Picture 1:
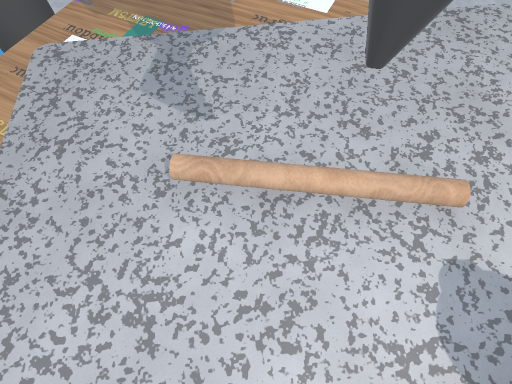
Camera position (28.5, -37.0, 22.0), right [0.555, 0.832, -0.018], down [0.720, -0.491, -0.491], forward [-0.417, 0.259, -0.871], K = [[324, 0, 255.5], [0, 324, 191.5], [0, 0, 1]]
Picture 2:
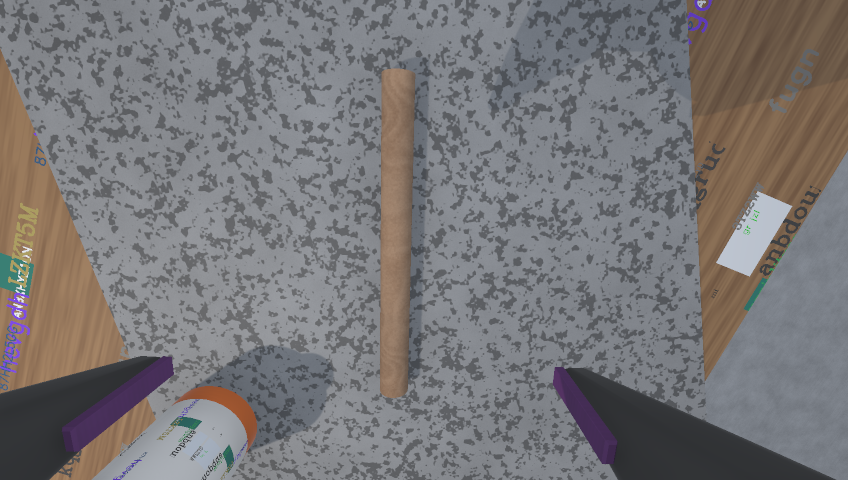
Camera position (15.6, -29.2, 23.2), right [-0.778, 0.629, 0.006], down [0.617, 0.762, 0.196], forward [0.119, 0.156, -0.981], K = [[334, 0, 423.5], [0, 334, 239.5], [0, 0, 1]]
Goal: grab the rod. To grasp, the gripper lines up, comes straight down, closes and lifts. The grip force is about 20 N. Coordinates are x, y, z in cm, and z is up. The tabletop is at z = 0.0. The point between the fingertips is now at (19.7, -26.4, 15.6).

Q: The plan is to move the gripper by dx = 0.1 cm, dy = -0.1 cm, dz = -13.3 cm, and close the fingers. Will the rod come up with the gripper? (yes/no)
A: no
